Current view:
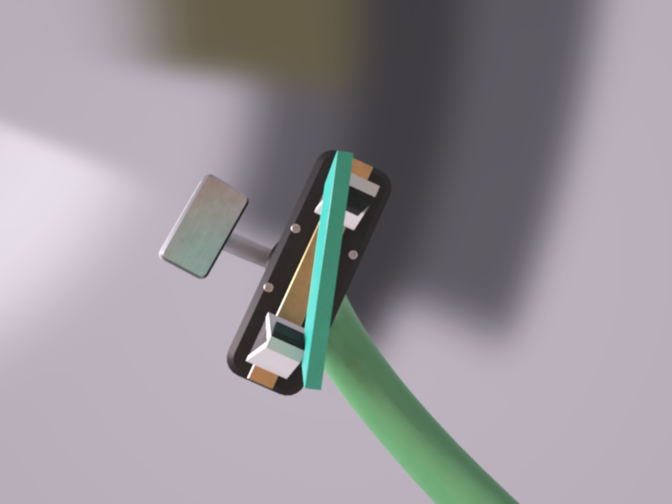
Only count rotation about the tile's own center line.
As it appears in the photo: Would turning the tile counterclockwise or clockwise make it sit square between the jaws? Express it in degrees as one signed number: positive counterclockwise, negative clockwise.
-16.6
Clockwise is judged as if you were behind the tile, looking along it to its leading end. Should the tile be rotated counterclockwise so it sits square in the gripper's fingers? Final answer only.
yes
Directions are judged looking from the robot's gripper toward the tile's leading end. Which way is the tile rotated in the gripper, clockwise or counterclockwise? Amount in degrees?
clockwise, 16.6 deg
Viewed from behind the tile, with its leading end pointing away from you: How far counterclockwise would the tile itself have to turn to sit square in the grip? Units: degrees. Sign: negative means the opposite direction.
16.6
